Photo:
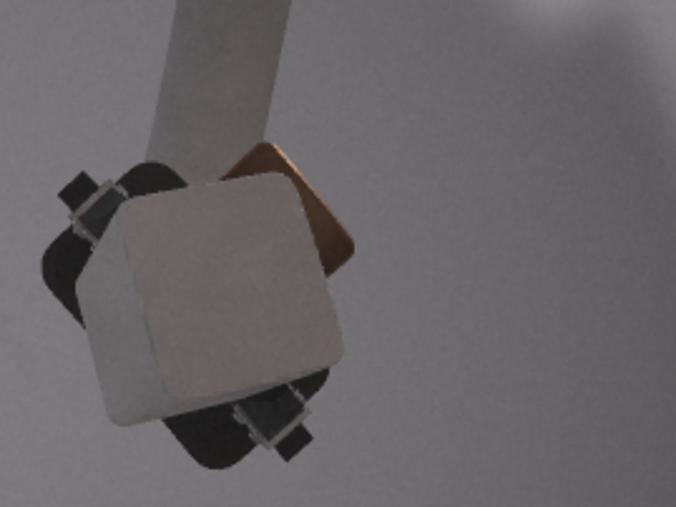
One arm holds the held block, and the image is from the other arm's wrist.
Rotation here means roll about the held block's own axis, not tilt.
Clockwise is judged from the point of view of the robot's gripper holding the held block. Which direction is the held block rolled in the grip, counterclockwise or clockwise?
Counterclockwise

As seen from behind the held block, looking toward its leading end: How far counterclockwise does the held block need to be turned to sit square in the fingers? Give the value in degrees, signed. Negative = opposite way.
-28

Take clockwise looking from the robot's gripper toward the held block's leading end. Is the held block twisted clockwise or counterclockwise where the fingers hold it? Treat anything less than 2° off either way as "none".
Counterclockwise

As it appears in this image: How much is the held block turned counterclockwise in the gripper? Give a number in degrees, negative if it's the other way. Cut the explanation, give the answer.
-28
